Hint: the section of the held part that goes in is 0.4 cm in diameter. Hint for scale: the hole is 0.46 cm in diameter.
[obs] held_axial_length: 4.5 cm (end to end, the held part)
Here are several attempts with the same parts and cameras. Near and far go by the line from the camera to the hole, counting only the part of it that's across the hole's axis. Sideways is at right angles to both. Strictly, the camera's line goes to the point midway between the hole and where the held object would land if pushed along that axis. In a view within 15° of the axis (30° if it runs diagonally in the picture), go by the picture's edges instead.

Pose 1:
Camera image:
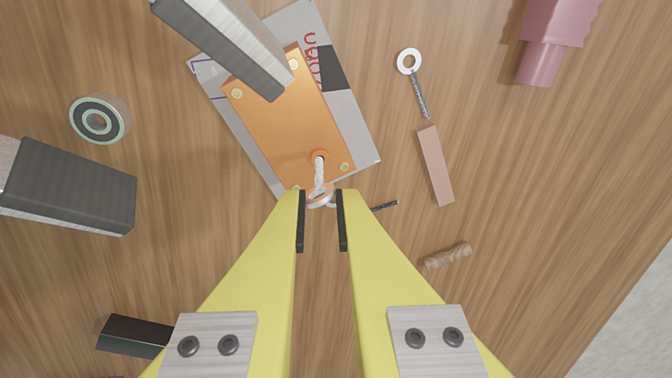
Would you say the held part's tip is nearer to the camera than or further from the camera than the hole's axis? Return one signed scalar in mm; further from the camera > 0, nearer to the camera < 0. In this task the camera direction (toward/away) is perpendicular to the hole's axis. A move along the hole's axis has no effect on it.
-4

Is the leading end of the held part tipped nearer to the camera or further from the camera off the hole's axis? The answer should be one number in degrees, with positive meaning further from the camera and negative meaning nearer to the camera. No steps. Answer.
+4
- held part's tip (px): [318, 160]
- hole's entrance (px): [320, 159]

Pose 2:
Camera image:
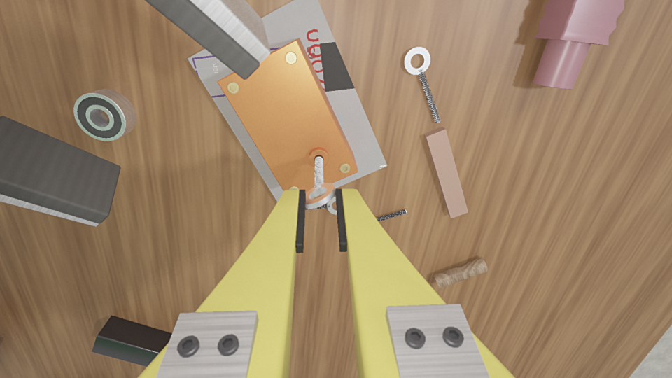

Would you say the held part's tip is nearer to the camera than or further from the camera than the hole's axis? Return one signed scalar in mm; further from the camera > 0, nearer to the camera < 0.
0

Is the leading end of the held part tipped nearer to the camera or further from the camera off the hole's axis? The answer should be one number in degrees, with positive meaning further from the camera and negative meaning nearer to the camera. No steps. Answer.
0
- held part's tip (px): [318, 160]
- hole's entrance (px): [318, 159]

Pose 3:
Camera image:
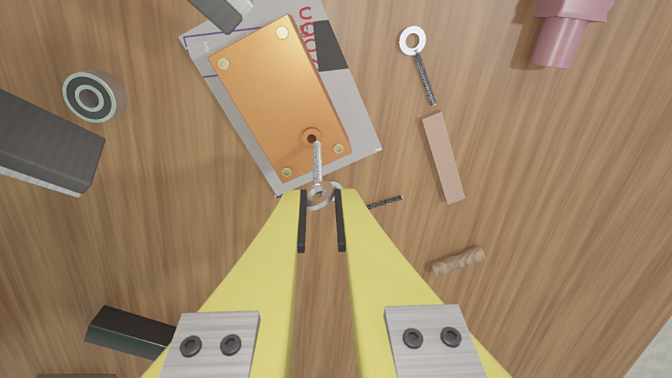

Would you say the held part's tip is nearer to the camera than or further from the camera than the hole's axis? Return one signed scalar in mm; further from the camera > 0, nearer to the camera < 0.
+2

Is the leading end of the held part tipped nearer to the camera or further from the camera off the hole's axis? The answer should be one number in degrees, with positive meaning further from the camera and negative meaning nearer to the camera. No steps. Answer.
-13
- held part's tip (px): [316, 144]
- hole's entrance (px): [311, 138]

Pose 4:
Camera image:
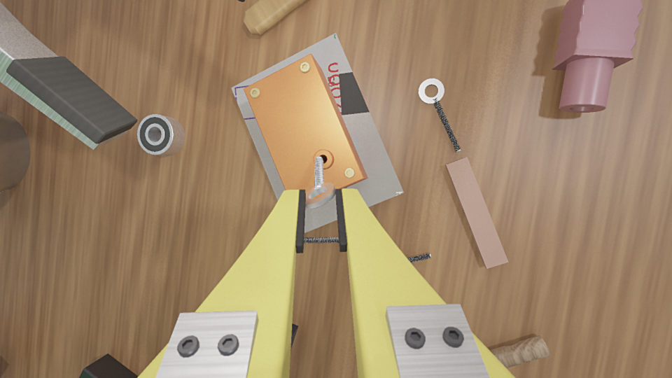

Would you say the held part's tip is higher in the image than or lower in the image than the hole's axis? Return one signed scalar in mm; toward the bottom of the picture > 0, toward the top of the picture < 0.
+1

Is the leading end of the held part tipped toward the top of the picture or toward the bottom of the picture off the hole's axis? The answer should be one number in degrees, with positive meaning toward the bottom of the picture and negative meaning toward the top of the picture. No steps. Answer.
-24
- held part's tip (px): [318, 160]
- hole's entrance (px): [322, 159]

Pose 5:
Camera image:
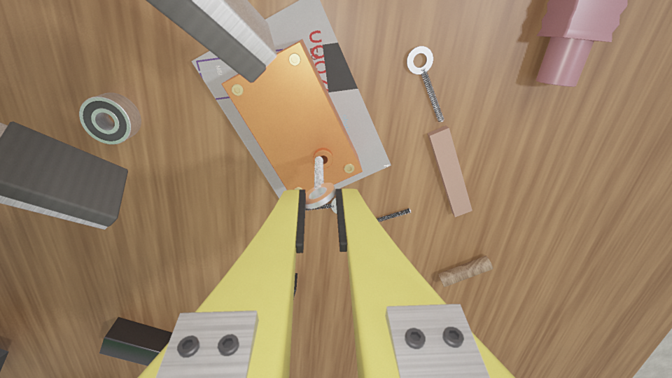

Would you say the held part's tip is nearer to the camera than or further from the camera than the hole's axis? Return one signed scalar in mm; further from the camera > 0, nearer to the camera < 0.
-1

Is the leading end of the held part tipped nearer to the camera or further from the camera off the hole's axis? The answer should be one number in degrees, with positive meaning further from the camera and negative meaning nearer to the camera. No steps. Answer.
0
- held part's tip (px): [318, 159]
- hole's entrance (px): [323, 159]

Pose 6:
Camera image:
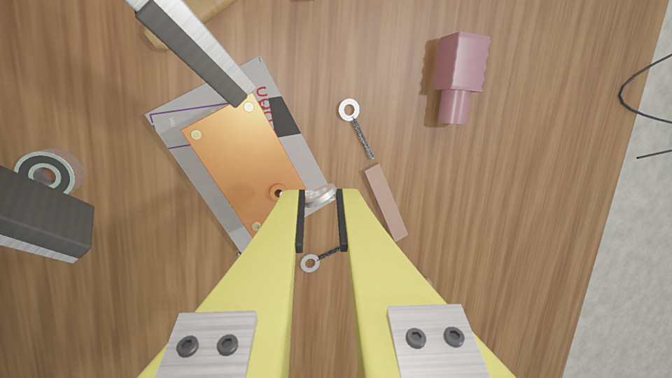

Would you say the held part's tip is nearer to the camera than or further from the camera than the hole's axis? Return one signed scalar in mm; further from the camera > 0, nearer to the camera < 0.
-4

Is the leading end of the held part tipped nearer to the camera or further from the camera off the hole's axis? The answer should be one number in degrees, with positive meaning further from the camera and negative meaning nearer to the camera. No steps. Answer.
+7
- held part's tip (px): [283, 195]
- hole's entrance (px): [278, 193]

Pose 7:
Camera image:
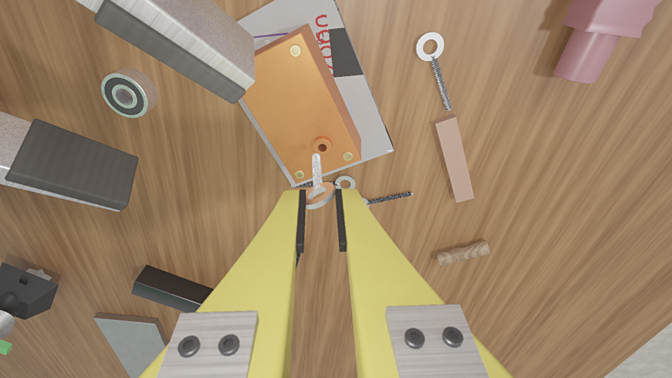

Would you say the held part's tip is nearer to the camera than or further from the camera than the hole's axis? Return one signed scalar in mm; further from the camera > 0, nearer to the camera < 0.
0

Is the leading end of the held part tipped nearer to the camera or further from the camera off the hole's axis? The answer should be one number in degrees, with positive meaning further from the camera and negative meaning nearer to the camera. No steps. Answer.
+7
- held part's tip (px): [316, 156]
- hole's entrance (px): [322, 147]

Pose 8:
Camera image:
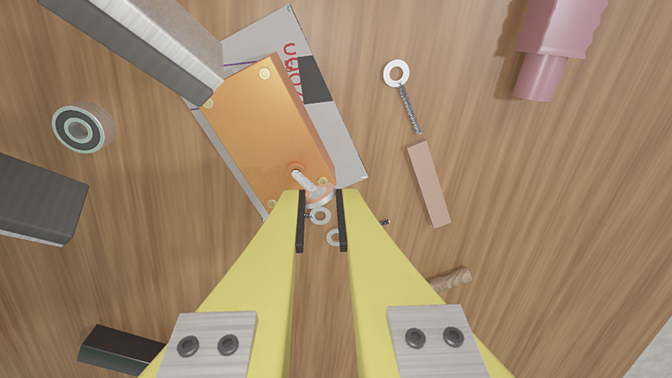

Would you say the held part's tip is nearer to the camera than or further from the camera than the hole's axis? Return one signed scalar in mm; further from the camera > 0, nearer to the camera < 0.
0

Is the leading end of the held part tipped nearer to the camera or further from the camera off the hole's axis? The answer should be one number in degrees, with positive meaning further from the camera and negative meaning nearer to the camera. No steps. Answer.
+13
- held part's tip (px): [295, 173]
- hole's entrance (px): [295, 173]
